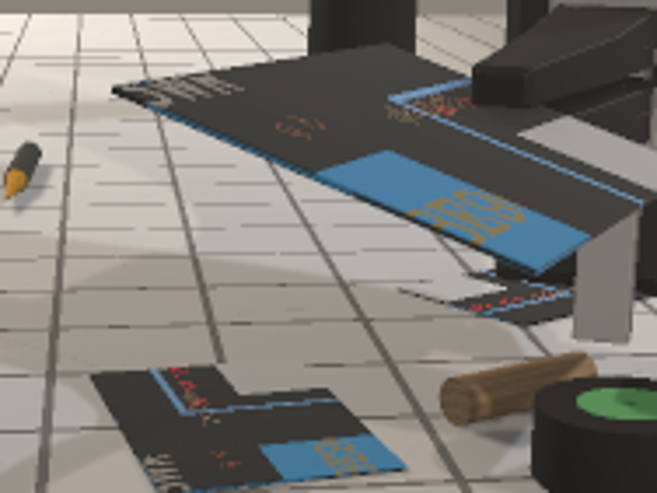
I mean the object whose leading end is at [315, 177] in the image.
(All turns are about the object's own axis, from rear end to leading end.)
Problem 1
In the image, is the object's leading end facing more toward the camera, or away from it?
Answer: toward
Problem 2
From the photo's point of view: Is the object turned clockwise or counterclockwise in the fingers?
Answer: clockwise
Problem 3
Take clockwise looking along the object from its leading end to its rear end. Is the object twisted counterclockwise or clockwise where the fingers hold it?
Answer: clockwise
